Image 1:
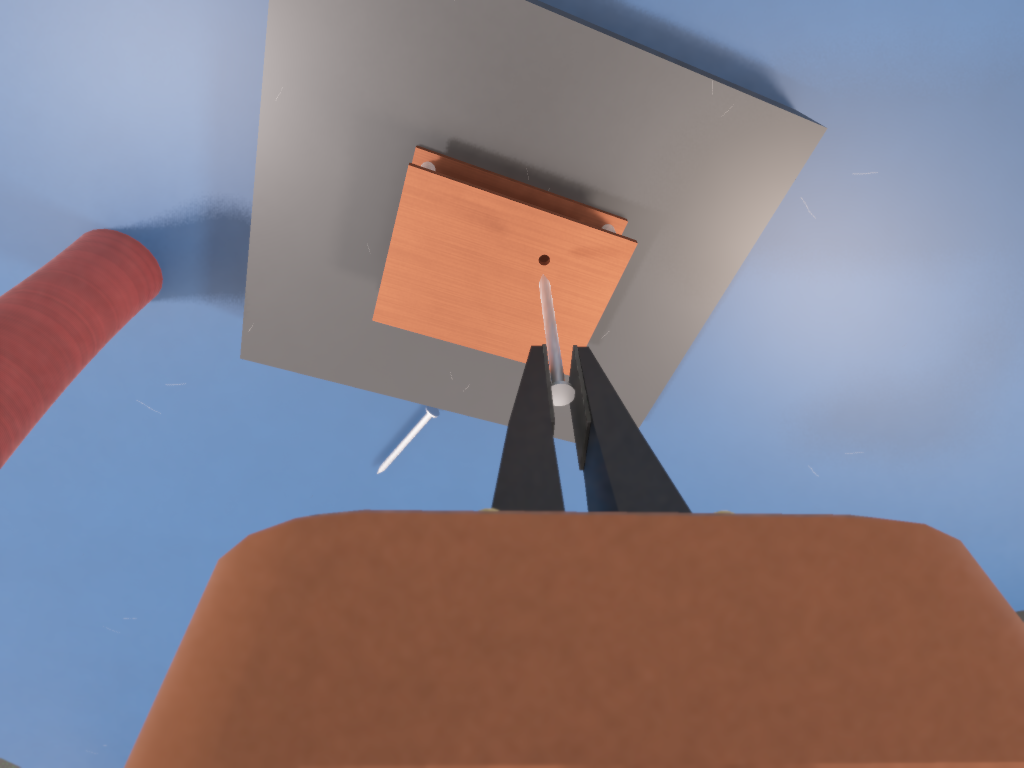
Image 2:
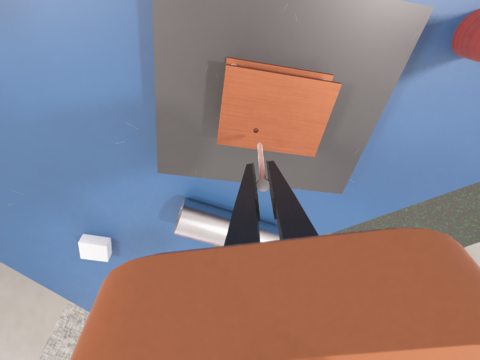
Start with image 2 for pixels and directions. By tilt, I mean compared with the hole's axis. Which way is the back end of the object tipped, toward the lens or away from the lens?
Toward the lens

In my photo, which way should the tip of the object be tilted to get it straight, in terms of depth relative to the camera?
Toward the camera

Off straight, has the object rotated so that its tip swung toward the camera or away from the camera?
Away from the camera

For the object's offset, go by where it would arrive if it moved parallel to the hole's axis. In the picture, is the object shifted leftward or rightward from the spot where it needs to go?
It's shifted rightward.

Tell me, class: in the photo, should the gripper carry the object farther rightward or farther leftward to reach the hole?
It should carry it farther leftward.

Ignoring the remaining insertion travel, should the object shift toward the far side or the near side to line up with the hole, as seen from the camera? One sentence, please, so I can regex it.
It should shift toward the near side.

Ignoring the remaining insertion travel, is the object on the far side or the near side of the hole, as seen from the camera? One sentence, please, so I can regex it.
It is on the far side.

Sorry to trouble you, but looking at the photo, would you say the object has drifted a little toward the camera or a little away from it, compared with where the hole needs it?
away
